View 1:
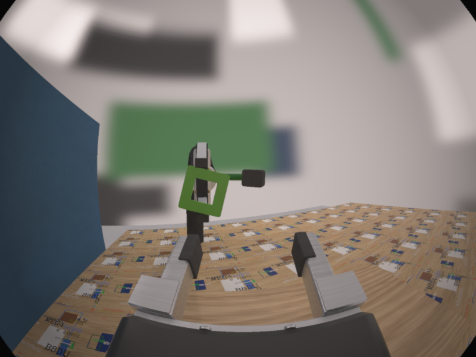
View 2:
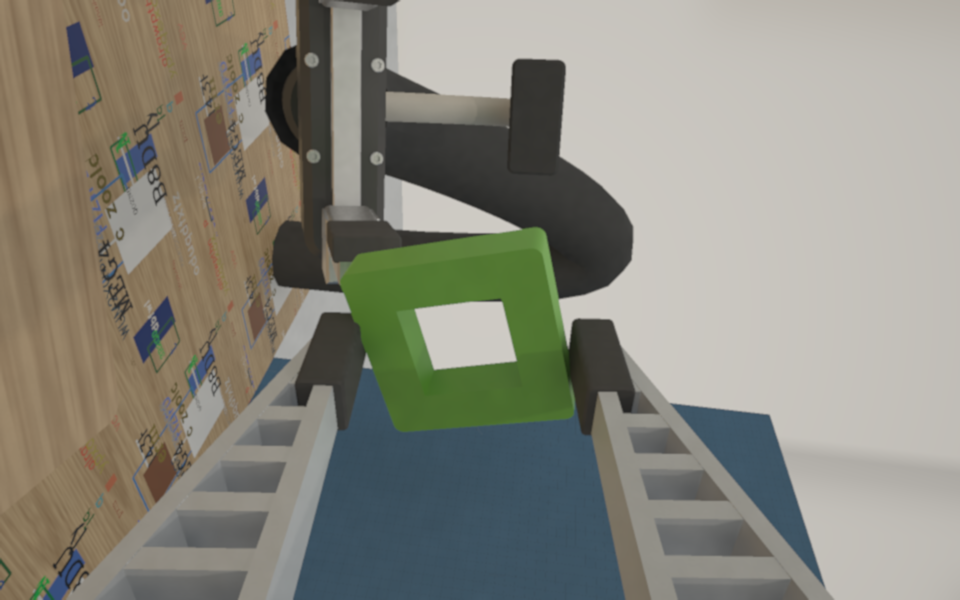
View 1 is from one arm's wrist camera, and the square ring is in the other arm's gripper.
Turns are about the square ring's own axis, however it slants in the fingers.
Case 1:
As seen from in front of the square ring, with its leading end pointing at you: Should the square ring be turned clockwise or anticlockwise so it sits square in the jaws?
anticlockwise
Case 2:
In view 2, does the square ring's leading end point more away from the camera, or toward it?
away
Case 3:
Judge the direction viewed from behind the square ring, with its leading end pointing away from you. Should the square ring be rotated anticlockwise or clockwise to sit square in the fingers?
clockwise
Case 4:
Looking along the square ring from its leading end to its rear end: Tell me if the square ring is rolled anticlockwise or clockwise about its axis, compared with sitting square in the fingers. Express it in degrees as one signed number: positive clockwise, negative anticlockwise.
15
